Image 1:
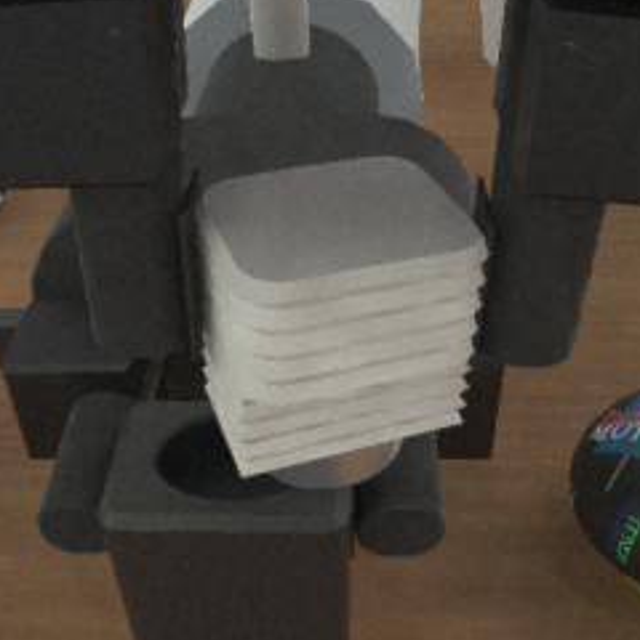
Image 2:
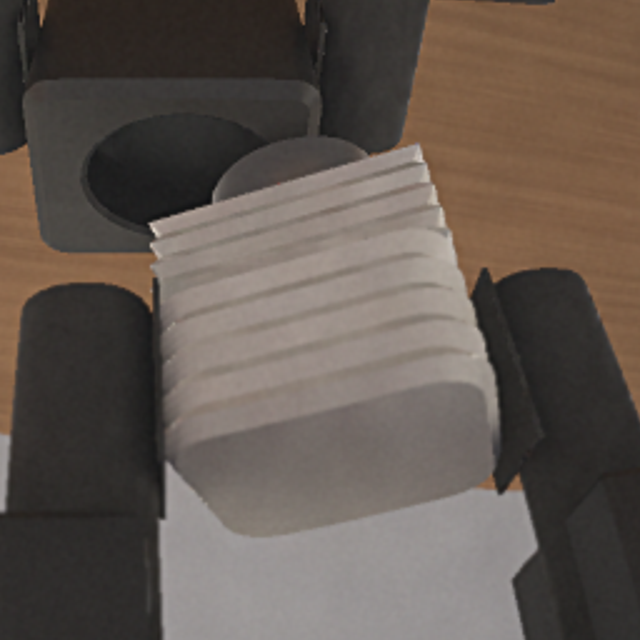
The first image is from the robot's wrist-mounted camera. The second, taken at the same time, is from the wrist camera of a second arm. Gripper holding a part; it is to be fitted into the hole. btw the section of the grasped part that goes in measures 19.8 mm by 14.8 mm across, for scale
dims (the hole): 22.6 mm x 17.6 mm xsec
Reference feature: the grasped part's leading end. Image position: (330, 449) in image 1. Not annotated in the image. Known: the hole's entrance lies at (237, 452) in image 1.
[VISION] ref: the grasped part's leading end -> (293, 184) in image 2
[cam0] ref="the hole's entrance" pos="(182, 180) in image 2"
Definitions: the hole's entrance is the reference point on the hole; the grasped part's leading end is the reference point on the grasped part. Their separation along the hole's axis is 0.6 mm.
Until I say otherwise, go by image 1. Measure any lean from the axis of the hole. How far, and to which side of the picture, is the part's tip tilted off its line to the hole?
2° to the left
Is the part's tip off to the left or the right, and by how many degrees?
The left, 2°
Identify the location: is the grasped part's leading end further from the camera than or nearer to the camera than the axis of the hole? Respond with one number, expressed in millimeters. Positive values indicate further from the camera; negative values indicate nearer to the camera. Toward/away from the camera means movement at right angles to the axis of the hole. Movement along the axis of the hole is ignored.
-1.4
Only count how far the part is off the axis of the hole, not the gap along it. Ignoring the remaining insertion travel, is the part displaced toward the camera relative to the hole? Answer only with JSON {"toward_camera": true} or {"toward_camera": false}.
{"toward_camera": true}
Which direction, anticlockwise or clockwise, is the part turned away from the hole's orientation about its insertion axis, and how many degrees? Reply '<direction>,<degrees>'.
anticlockwise,21
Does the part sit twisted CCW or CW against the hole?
It sits twisted 21° CCW.
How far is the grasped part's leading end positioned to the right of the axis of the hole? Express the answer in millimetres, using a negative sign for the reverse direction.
12.9
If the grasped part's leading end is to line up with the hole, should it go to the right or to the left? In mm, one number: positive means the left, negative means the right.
12.9
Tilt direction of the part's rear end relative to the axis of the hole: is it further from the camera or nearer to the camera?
Nearer
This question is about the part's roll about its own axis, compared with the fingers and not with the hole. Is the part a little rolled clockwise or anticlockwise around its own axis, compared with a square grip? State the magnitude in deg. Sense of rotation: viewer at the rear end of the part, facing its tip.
Anticlockwise, 21 deg
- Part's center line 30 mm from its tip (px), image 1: (336, 266)
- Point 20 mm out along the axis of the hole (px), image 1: (224, 333)
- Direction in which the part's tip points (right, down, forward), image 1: [-0.03, 0.71, 0.71]
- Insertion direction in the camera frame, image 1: [0.01, 0.75, 0.66]
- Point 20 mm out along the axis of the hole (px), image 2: (185, 307)
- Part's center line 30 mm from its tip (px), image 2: (333, 402)
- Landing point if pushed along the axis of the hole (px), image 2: (292, 181)
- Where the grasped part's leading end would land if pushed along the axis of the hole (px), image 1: (330, 453)
